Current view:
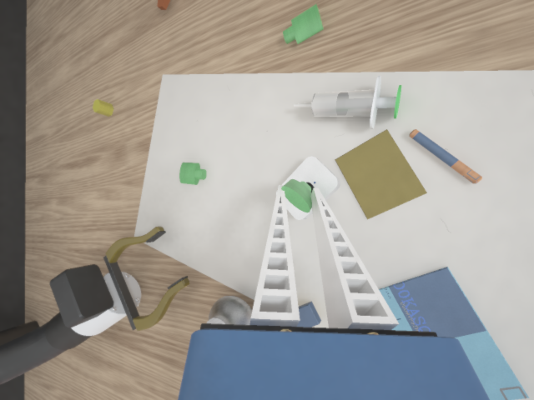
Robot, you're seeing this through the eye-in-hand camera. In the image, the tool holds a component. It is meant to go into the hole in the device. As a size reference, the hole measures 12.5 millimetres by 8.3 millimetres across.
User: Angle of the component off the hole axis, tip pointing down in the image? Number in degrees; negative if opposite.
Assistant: -15
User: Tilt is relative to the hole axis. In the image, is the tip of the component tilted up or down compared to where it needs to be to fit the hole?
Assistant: up
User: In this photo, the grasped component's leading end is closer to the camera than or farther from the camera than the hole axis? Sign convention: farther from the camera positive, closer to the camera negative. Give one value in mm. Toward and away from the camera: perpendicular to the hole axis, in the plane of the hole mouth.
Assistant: 0
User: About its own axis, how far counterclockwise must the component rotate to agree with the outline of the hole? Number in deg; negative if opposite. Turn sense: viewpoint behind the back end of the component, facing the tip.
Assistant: 0
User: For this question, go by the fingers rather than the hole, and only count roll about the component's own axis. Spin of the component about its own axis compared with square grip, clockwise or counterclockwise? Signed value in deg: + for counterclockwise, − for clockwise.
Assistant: -34
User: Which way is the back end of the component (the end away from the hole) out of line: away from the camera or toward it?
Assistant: Toward it
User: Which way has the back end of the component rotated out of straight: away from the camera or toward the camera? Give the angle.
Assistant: Toward the camera, 13°
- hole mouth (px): [309, 188]
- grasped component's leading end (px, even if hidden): [304, 187]
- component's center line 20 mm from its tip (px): [299, 193]
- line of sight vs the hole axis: 19°
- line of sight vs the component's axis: 17°
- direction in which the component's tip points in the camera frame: [0.32, -0.28, 0.90]
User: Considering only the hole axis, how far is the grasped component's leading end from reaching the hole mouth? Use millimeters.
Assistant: Can't tell exactly at this size: about 0 to 16 mm. A closer look would settle it.
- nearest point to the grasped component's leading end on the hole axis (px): [304, 187]
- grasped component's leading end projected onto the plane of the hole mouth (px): [309, 188]
